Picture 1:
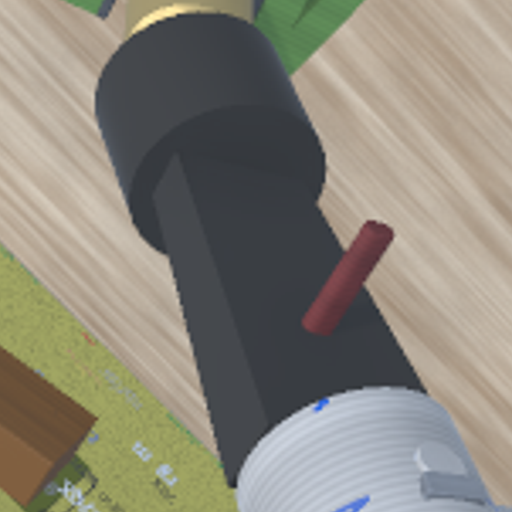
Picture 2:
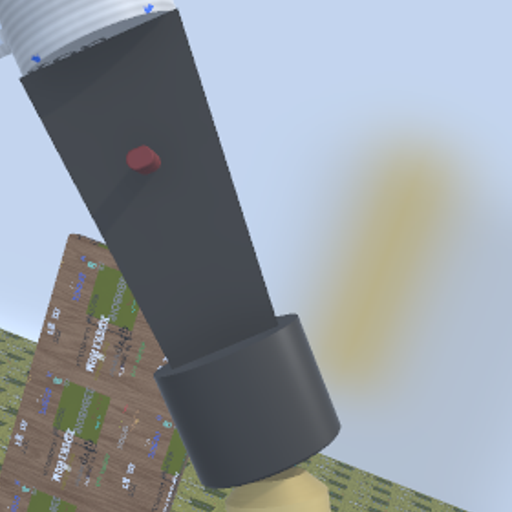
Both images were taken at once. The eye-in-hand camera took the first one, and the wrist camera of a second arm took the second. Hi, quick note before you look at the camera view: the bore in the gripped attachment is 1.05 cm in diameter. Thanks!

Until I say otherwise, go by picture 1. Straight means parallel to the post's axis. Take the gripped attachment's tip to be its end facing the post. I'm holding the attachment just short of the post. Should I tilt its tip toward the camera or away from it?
Away from the camera.
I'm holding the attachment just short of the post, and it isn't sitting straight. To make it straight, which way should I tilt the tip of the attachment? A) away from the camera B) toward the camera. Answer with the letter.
A
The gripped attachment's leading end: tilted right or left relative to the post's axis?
Left
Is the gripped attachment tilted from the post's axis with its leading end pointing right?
No
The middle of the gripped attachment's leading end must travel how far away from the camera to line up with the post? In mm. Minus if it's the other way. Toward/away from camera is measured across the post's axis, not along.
0
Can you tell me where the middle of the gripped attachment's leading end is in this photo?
(188, 91)
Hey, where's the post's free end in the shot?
(188, 76)
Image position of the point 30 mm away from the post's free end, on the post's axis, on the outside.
(184, 358)
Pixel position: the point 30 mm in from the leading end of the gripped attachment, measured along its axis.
(311, 382)
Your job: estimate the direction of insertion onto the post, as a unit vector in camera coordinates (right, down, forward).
[-0.07, -0.72, 0.69]
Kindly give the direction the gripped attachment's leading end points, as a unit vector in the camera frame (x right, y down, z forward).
[-0.32, -0.72, 0.62]
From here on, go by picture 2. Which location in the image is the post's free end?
(273, 474)
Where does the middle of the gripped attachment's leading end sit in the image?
(271, 455)
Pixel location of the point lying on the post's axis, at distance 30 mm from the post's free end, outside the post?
(228, 138)
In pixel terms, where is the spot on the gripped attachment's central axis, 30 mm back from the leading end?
(138, 136)
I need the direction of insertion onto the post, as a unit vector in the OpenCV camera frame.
[0.14, 0.97, 0.20]
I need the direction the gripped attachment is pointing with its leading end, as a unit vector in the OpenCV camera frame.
[0.38, 0.89, 0.27]
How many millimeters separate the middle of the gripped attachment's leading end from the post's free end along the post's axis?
2 mm
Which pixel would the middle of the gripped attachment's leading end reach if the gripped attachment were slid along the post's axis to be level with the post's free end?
(273, 474)
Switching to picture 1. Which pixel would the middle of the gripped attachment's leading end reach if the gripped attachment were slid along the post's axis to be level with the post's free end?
(188, 76)
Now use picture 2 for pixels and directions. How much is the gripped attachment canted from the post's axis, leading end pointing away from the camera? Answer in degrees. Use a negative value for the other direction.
5
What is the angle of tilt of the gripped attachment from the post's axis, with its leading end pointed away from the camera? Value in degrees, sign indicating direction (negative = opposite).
5
